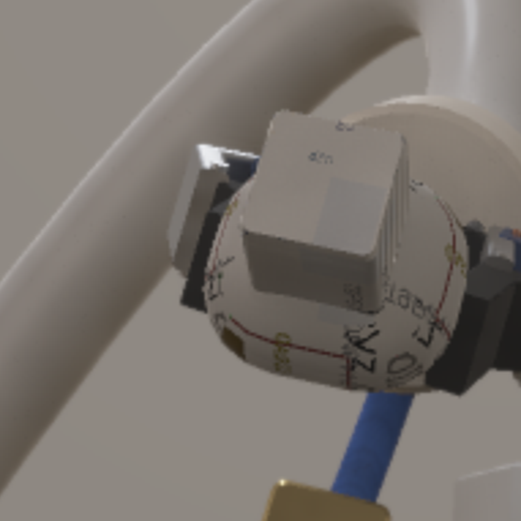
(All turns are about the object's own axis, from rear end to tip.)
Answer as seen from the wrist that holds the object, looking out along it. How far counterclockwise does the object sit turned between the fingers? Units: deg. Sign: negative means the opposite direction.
-5
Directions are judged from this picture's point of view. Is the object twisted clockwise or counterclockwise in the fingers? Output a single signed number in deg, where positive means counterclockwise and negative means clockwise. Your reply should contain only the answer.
+5
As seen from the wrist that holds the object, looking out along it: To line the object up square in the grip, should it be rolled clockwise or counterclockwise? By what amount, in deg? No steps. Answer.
Counterclockwise, 5 deg
